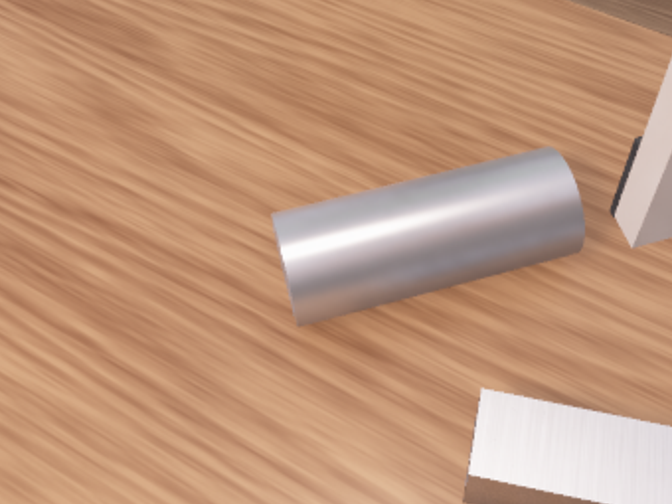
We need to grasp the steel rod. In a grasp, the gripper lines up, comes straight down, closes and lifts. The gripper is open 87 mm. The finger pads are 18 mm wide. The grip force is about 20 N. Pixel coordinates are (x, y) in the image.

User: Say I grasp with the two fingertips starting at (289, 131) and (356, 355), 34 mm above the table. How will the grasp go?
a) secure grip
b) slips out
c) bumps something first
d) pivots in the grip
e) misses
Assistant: b
